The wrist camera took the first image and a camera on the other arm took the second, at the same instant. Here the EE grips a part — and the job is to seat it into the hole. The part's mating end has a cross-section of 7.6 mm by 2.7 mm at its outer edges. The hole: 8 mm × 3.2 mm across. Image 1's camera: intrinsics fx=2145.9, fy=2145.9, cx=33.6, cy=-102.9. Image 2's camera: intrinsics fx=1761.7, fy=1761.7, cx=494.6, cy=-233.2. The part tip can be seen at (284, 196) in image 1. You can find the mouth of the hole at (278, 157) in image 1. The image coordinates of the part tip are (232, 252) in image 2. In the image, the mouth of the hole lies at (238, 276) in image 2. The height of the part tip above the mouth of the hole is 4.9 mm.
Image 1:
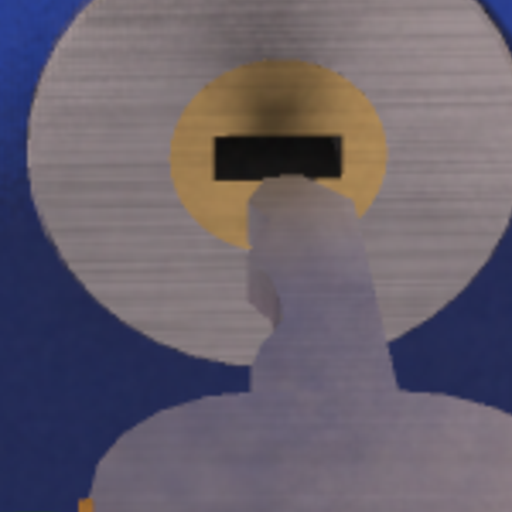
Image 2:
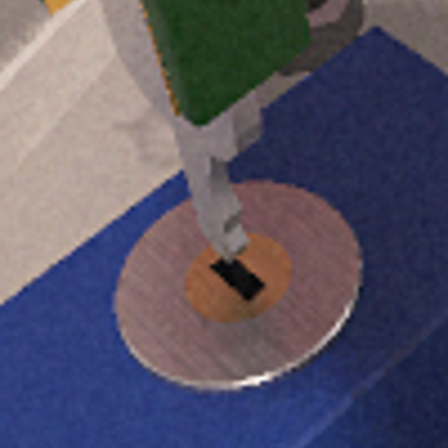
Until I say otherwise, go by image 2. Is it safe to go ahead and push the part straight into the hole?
Yes. It's lined up and straight, so slide it straight in.
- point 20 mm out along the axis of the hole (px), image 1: (308, 332)
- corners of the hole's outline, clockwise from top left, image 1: (213, 135), (343, 133), (341, 179), (213, 180)
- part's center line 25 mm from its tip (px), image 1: (327, 442)
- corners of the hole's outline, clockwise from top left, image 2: (208, 267), (228, 252), (267, 286), (248, 302)
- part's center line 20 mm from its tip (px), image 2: (202, 144)
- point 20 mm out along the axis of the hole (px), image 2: (209, 172)
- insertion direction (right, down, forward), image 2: [0.08, 0.80, 0.59]
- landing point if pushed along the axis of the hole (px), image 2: (238, 276)
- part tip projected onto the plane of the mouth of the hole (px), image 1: (277, 158)
